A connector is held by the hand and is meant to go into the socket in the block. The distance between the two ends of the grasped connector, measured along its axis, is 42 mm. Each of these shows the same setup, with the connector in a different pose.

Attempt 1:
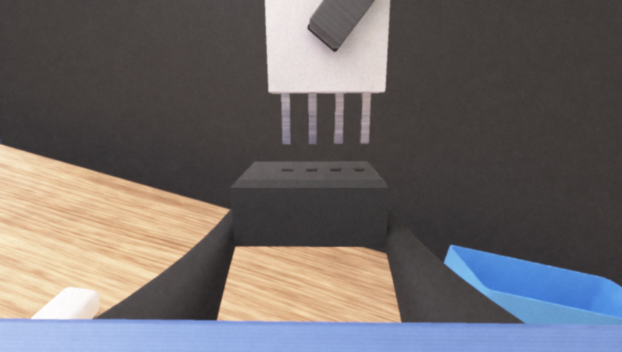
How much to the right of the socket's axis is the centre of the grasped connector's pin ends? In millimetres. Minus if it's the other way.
0.4
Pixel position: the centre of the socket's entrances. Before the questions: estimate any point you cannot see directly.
(324, 169)
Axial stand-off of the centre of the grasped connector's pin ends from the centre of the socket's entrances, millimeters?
9.6 mm

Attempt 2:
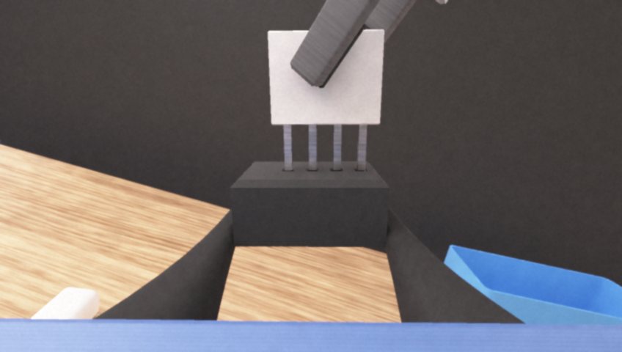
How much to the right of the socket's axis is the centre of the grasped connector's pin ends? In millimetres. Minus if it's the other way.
0.2
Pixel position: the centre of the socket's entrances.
(324, 169)
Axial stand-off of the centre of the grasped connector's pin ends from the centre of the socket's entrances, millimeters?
0.2 mm

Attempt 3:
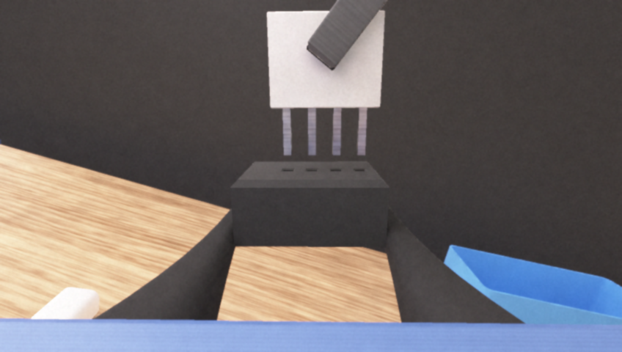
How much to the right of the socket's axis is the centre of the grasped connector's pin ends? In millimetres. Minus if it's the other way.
0.0
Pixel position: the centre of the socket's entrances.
(324, 169)
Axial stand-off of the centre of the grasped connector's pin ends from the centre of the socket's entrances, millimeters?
5.2 mm

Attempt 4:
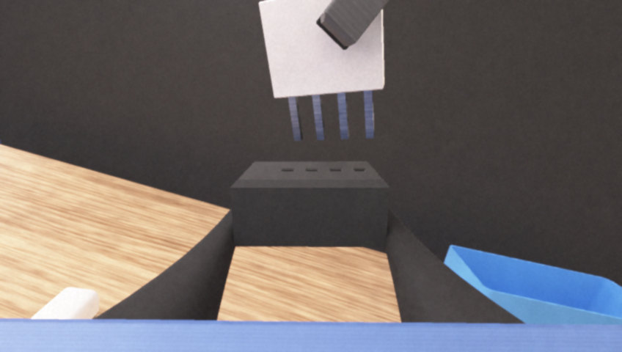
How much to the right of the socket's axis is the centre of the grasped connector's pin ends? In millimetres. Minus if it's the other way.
2.9
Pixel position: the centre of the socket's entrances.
(324, 169)
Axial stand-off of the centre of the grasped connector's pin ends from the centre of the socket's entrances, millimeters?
10.3 mm

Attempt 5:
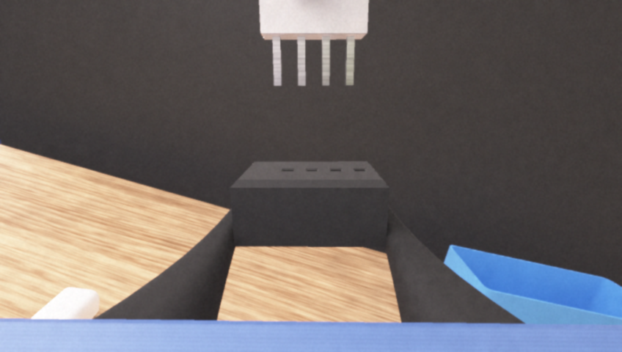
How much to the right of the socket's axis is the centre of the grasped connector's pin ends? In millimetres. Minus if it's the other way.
-3.6
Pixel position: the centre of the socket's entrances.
(324, 169)
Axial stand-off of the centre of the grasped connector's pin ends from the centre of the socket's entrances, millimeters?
27.3 mm

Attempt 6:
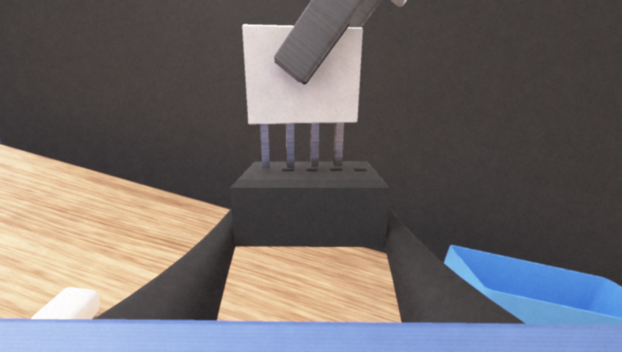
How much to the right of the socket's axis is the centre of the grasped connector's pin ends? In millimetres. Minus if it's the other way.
-7.2
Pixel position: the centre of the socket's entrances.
(324, 169)
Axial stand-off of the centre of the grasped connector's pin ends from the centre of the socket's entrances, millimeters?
1.2 mm

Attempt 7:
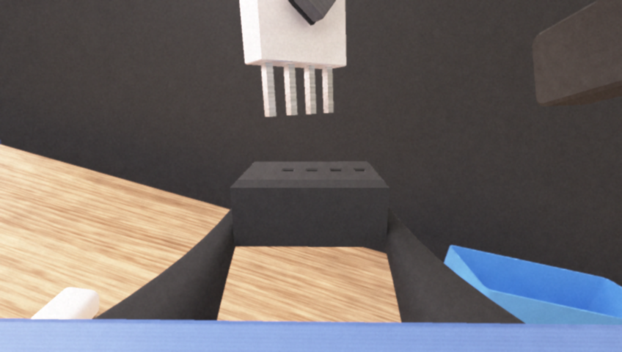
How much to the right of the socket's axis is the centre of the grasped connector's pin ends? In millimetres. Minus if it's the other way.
-7.3
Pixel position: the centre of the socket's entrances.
(324, 169)
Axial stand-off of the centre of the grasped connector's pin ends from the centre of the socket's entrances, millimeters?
18.1 mm

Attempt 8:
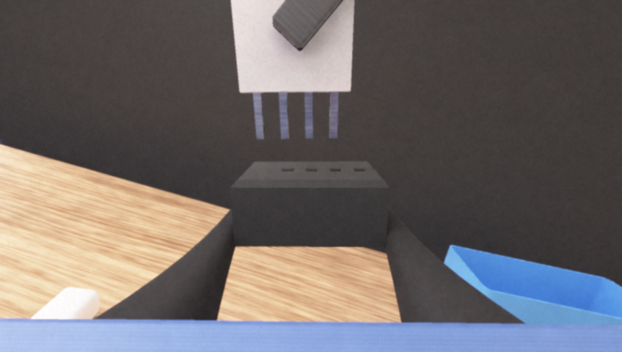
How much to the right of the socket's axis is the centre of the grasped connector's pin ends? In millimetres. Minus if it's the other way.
-9.0
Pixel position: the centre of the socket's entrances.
(324, 169)
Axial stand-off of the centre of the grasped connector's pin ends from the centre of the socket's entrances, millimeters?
10.5 mm
